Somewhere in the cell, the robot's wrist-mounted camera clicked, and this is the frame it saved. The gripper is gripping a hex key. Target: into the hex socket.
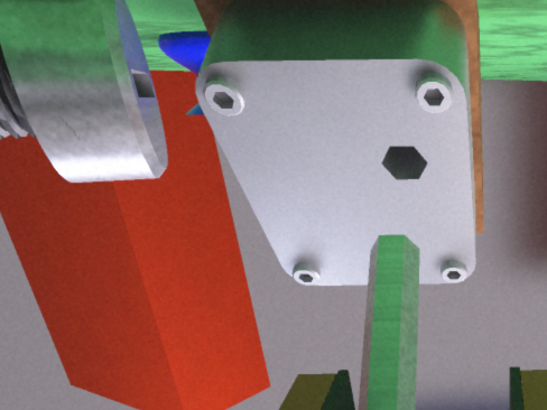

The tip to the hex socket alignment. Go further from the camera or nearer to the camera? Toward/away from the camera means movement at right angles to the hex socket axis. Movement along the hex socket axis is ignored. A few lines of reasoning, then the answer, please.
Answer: Tip at (395, 247), hex socket at (404, 163)
Gap along the axis ≈ 25.5 mm
Pushed straight in, it lands at (403, 145)
Its miss has a component of 17.2 px nearer to the camera
Scale that way ≈ 4.25 px/mm
Offset = 17.2 / 4.25 = 4.0 mm
So: further
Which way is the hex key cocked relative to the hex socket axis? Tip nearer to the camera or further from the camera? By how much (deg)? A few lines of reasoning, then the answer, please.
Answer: If it were straight, the hex key would be seen about 48° from end-on
It's seen about 49° from end-on
Its tail end leans 49 - 48 = 1° further from the camera, so its tip points nearer to the camera
So: 1° nearer
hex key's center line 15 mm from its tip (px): (391, 320)
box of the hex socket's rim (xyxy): [382, 146, 426, 179]
